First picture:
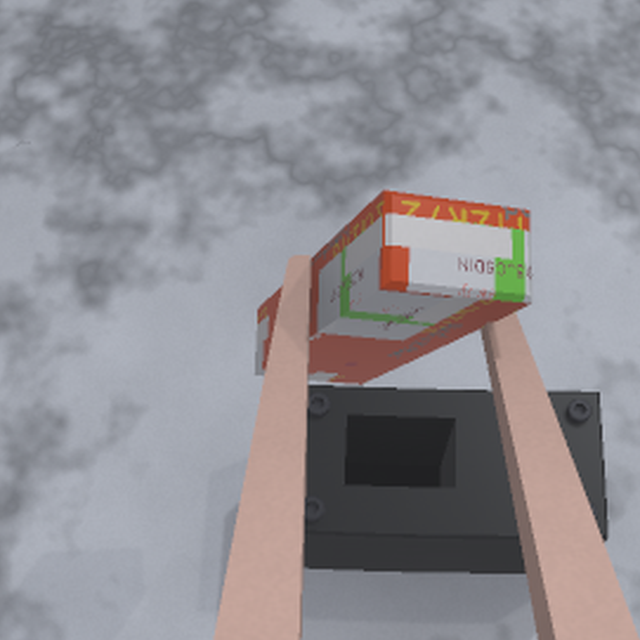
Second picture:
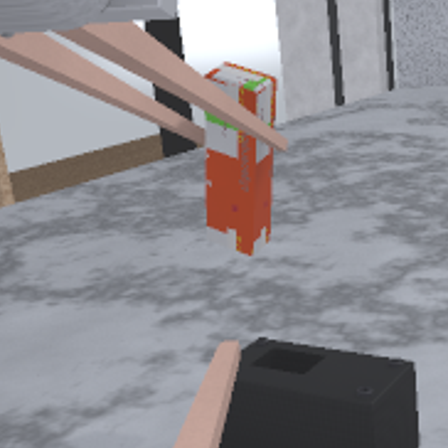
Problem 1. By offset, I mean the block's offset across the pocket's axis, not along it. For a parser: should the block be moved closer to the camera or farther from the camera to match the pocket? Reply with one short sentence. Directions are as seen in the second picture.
It should be moved closer to the camera.
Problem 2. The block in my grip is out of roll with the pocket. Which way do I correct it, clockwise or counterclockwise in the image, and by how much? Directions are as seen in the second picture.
Clockwise, by 3°.
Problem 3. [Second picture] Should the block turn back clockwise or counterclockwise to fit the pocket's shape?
clockwise
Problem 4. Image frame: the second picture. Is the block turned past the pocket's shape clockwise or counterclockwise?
counterclockwise
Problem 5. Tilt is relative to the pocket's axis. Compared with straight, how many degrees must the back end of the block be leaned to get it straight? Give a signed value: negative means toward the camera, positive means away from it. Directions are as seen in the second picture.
+21°
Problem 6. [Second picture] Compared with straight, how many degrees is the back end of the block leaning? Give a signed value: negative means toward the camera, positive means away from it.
-21°
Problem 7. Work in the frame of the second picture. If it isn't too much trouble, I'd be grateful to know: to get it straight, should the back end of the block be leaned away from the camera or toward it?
Away
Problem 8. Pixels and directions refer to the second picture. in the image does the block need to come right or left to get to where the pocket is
right
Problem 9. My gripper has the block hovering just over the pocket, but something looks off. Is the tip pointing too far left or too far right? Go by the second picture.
Too far left.
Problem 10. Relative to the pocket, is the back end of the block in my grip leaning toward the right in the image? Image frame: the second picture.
Yes
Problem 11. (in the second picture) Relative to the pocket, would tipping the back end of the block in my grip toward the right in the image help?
No
